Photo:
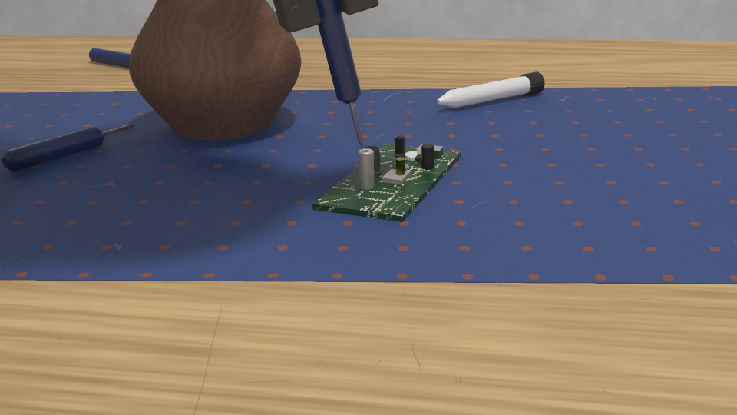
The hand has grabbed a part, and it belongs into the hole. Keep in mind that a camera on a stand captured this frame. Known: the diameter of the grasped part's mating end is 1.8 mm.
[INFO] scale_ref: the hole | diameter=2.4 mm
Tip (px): [362, 148]
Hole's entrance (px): [365, 150]
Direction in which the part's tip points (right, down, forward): [0.23, 0.88, 0.43]
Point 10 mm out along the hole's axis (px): [365, 122]
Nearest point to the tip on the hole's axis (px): [365, 146]
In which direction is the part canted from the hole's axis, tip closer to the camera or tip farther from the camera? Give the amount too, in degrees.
3° farther
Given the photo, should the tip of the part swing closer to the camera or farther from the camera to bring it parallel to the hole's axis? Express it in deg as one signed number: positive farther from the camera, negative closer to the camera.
-3
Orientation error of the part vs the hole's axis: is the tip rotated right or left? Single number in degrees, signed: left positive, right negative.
-12
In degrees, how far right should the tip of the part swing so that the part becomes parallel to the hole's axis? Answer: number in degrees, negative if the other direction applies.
-12
